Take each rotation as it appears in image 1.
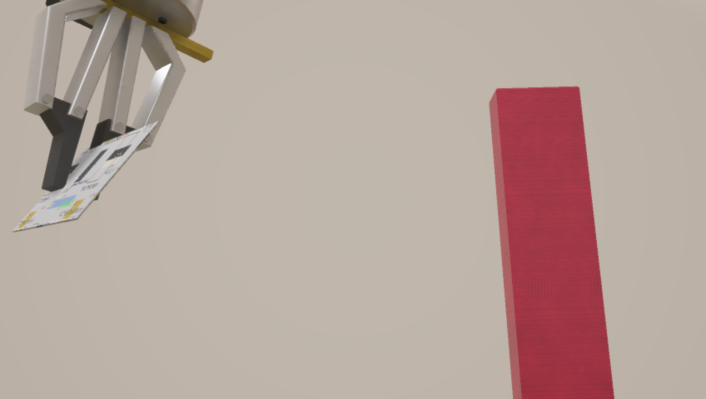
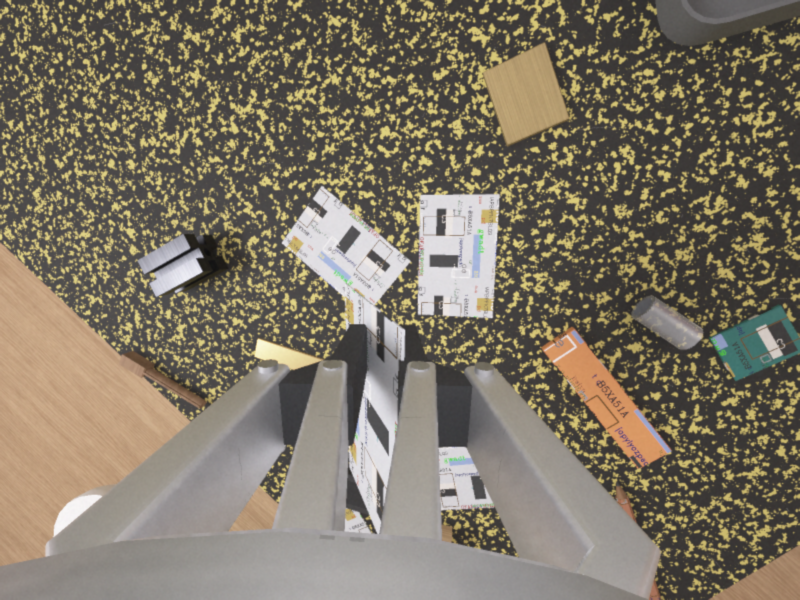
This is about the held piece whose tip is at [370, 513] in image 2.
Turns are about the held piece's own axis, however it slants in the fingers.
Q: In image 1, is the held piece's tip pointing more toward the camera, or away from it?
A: Toward

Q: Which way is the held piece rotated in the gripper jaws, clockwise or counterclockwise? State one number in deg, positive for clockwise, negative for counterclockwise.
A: +24
